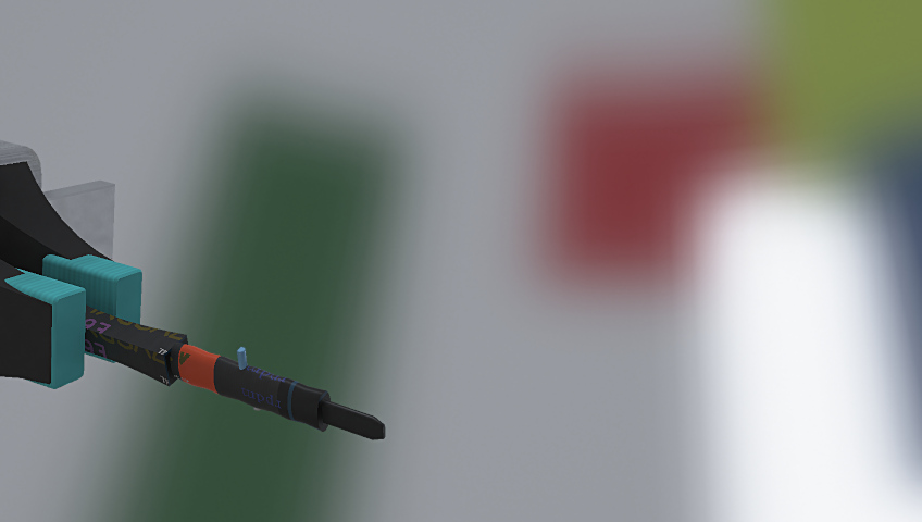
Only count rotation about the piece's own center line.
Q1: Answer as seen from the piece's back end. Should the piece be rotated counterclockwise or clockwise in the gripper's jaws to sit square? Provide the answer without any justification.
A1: Counterclockwise

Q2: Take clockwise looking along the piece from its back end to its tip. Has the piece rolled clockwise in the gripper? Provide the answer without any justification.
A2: Yes

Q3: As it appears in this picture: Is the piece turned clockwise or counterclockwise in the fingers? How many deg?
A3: Counterclockwise, 18°
